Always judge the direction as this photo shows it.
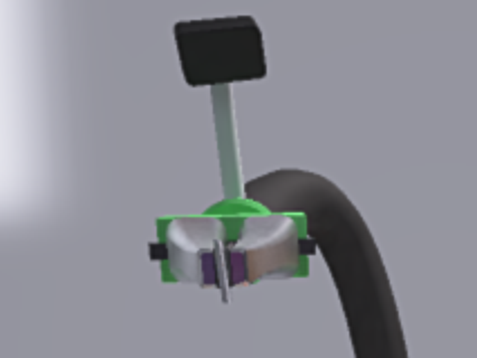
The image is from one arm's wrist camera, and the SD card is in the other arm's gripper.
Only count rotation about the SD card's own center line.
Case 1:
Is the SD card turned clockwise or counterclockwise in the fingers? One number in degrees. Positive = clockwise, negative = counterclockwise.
-4

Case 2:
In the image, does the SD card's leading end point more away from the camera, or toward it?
toward
